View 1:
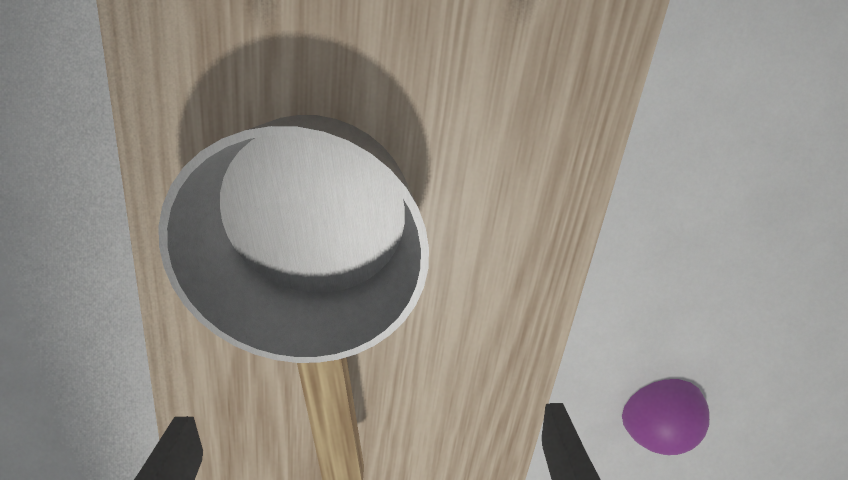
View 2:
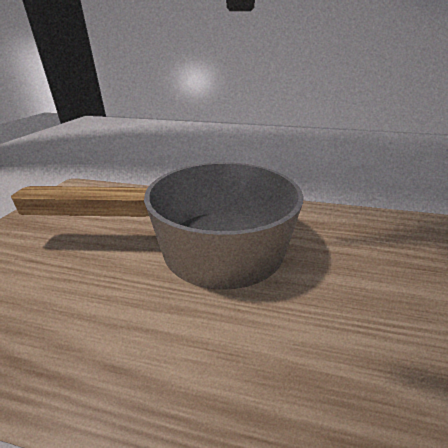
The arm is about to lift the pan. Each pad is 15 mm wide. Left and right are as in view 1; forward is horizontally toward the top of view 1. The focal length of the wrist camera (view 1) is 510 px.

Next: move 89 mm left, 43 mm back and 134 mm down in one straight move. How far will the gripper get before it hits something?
All the way

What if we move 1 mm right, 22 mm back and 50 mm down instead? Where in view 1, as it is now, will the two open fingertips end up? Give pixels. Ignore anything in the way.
(264, 368) and (503, 360)

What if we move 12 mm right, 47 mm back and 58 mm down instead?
(306, 404) and (523, 396)

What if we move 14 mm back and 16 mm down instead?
(228, 425) and (524, 415)

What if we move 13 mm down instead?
(215, 396) and (531, 385)
